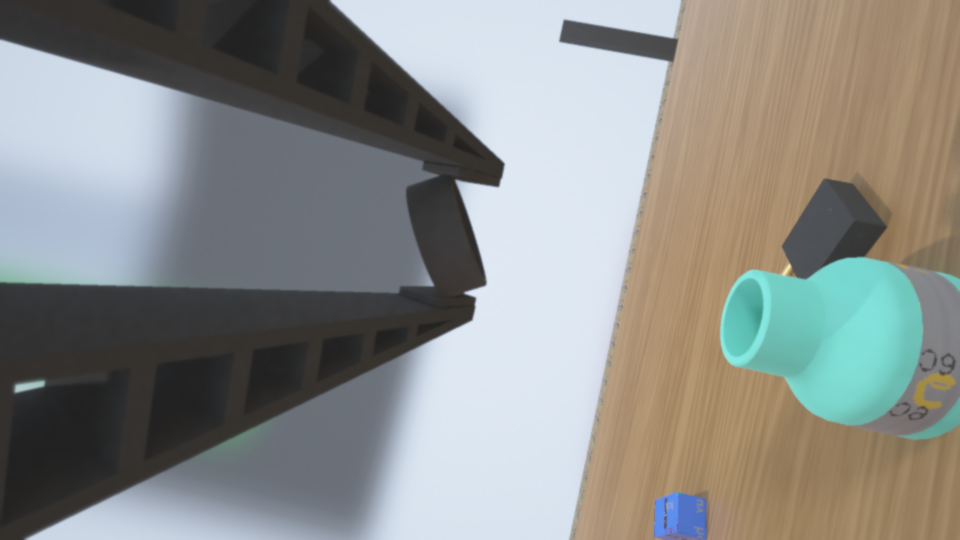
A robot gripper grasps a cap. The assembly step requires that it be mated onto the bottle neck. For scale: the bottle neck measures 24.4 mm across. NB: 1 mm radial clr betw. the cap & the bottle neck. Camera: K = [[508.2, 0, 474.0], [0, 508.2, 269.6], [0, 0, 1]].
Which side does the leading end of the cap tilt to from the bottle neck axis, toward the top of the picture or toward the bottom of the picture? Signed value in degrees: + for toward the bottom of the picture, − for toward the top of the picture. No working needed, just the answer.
-29
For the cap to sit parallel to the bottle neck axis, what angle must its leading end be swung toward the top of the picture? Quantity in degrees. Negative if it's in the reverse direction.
-29
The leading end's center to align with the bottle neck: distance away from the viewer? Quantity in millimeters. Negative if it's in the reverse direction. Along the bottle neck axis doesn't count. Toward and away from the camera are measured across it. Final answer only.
2
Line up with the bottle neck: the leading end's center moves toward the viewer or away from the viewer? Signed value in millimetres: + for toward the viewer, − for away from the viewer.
-2
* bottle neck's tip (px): (741, 317)
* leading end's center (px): (469, 229)
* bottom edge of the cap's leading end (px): (486, 285)
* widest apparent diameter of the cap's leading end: 119 px
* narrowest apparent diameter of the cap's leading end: 9 px
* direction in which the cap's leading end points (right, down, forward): [0.95, -0.30, -0.09]
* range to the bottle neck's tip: 14.3 cm
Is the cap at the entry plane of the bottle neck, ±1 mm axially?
no
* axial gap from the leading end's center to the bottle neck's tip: 71 mm
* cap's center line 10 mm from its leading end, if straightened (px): (430, 221)
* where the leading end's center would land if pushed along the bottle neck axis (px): (753, 288)
